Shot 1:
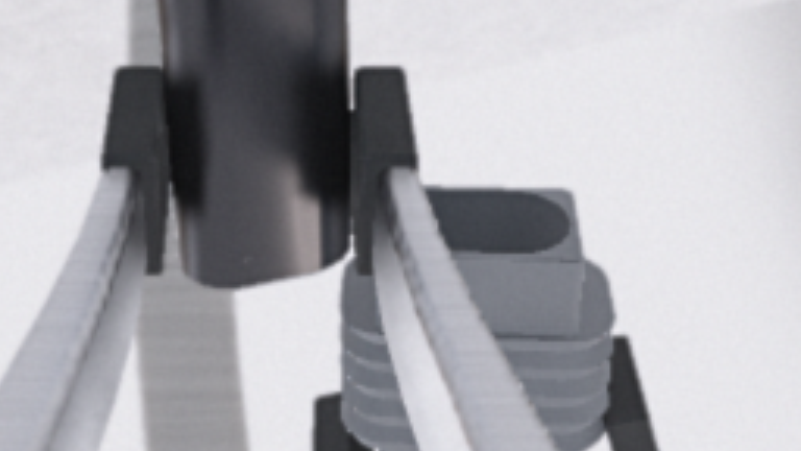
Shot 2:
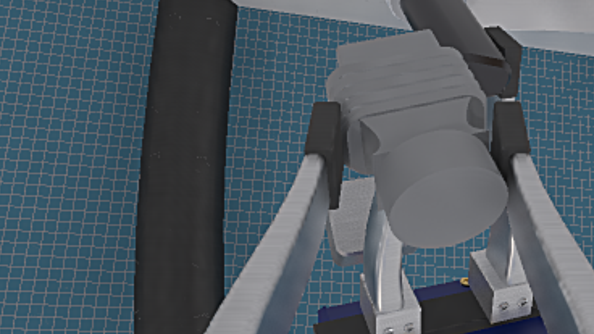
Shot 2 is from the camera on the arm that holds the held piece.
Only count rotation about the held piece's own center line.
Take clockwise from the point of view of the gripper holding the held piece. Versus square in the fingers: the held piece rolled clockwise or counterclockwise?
counterclockwise
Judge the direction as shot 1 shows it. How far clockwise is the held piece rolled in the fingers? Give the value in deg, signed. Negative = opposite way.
3
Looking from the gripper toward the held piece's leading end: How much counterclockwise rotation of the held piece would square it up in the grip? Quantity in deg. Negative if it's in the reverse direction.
-3
